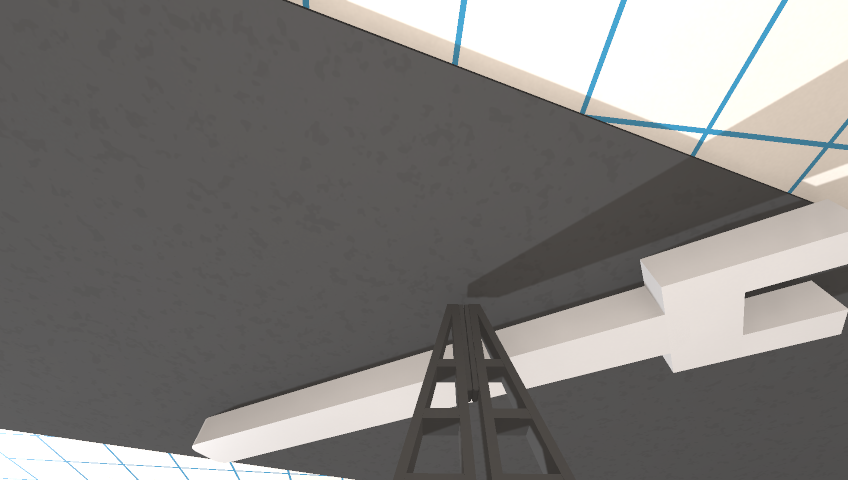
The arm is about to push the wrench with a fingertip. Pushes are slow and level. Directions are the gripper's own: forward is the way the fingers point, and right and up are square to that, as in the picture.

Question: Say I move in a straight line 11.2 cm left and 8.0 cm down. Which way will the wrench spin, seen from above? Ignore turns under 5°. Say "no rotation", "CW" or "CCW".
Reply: no rotation

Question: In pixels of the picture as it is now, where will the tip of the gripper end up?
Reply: (205, 433)
